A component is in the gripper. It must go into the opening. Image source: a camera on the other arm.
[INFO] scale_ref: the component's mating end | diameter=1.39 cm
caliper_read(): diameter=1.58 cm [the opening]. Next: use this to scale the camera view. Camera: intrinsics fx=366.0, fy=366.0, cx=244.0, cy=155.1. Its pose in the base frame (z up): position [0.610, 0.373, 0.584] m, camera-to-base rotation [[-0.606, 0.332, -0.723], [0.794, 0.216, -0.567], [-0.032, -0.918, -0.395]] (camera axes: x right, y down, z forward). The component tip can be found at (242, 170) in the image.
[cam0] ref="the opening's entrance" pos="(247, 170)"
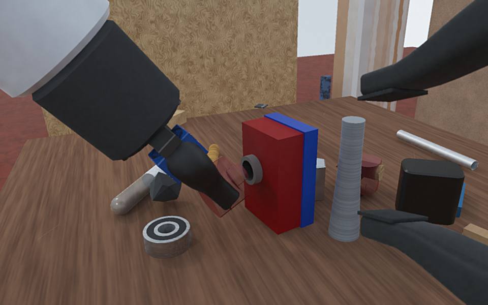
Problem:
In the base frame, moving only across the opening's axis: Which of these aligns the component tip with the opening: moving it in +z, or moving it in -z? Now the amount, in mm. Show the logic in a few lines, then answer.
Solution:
Move down in the image ≈ 1.1 mm, along [0.18, 0.45, -0.87]
Move away from the camera ≈ 8.6 mm, along [-0.32, -0.81, -0.48]
z: 1.1 × -0.87 + 8.6 × -0.48 = -5.1 mm
Answer: -z, 5.1 mm
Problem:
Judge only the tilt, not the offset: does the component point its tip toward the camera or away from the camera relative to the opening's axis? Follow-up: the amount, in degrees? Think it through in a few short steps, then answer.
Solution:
If it were straight, the component would be seen about 63° from end-on
It's seen about 73° from end-on
Its tail end leans 73 - 63 = 10° away from the camera, so its tip points toward the camera
Answer: toward, 10 degrees
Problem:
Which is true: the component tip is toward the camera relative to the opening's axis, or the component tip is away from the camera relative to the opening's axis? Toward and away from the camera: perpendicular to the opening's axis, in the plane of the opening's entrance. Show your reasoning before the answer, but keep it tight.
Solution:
Tip at (242, 170), opening at (247, 170)
Gap along the axis ≈ 8.3 mm
Pushed straight in, it lands at (252, 167)
Its miss has a component of 5.4 px toward the camera
Scale that way ≈ 0.64 px/mm
Offset = 5.4 / 0.64 = 8.4 mm
Answer: toward
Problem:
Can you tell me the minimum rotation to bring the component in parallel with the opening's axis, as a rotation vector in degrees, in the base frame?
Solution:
[-8, -20, -2]
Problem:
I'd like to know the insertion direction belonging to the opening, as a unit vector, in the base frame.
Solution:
[-0.93, 0.37, 0.00]
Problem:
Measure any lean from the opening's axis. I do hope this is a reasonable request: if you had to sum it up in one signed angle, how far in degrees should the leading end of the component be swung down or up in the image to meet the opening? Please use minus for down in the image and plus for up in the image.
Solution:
-20°
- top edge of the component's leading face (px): (237, 162)
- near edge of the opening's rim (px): (252, 169)
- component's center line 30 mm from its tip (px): (209, 195)
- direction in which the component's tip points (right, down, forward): [0.77, -0.56, 0.31]
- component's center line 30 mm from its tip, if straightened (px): (204, 181)
